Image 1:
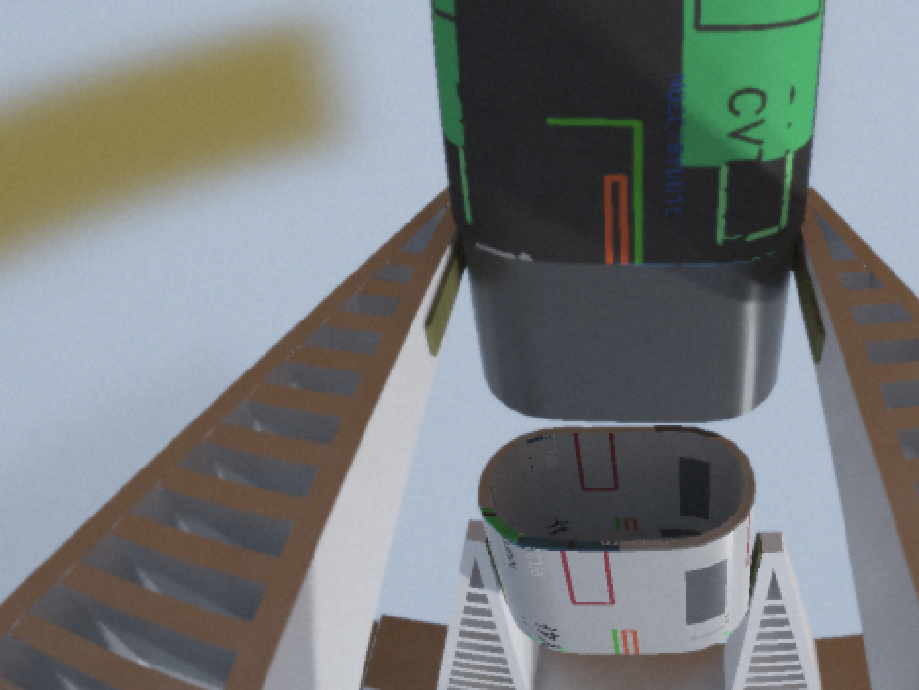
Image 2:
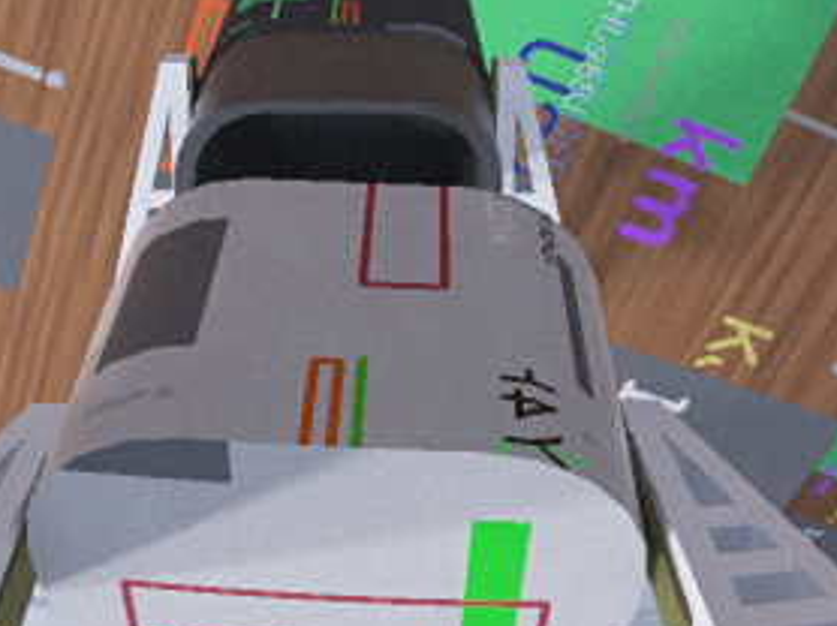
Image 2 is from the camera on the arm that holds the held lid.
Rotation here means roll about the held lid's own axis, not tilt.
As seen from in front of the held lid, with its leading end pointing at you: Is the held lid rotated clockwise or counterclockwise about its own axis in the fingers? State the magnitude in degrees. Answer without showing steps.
1.6° counterclockwise
